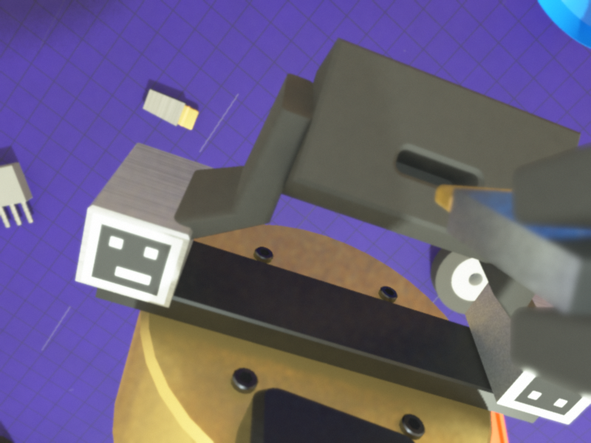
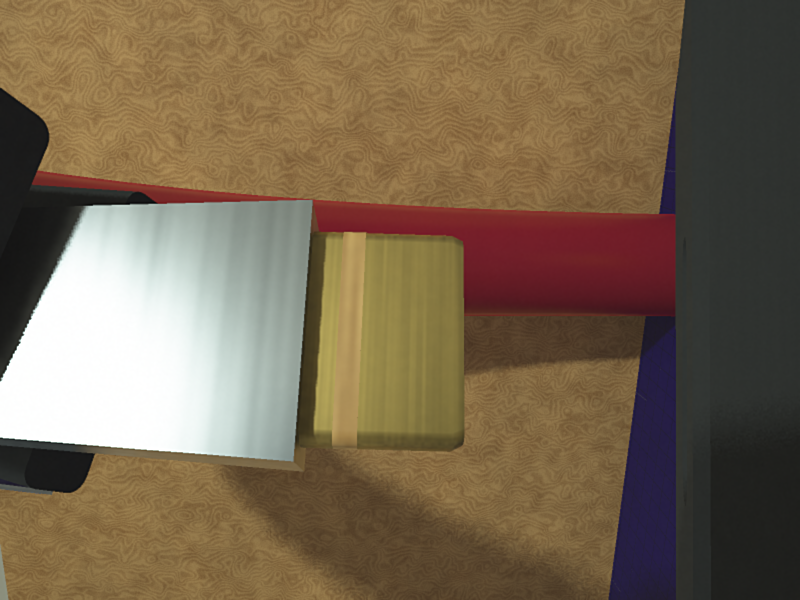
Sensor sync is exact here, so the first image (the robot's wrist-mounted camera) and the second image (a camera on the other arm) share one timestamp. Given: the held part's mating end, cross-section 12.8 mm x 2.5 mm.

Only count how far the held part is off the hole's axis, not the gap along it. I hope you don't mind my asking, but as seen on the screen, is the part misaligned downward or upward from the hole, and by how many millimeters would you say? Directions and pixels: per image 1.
Downward, 5 mm

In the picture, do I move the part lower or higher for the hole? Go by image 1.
Move it higher in the picture.

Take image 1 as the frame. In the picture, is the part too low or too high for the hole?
It's too low in the picture.

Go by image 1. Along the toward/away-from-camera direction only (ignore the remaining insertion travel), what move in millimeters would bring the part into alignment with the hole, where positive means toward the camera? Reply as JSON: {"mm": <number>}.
{"mm": -2}

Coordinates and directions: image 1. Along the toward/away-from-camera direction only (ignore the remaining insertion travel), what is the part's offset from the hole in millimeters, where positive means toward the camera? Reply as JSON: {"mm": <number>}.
{"mm": 2}

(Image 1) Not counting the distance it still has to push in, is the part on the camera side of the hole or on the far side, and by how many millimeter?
On the camera side, 2 mm.

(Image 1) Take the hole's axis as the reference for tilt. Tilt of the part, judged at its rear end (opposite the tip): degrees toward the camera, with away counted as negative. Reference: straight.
11°

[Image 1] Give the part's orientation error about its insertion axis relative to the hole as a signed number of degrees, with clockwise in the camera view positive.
-15°

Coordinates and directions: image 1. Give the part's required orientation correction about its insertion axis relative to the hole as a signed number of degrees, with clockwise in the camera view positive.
15°

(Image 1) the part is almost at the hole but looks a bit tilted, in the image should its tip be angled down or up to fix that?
its tip should be angled down.
